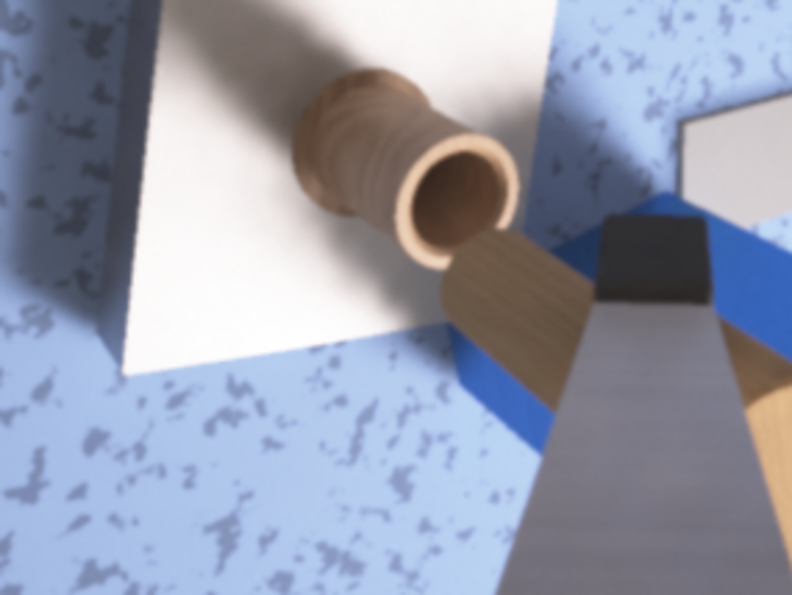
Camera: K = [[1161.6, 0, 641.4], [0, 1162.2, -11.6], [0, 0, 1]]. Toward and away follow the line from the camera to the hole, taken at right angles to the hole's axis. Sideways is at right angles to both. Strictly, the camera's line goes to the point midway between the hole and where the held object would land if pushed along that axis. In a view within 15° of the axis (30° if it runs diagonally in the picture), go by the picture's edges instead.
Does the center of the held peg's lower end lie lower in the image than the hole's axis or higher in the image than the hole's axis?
Lower
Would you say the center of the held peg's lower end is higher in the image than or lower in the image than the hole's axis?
Lower
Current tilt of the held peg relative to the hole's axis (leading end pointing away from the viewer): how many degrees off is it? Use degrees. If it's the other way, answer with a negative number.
3
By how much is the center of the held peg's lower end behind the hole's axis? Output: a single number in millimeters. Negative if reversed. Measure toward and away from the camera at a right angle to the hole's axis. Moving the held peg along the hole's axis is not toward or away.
-0.3
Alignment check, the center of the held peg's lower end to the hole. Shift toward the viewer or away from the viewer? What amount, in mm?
Away, 0.3 mm
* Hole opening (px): (459, 201)
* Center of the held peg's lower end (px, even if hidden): (482, 274)
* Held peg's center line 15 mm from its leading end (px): (554, 330)
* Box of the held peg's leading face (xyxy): [447, 237, 516, 312]
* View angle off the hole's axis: 37°
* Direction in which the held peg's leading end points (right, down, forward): [-0.59, -0.18, 0.79]
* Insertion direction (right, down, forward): [-0.63, -0.18, 0.76]
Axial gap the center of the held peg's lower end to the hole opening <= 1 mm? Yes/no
No
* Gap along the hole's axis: 11.5 mm
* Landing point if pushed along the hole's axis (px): (431, 238)
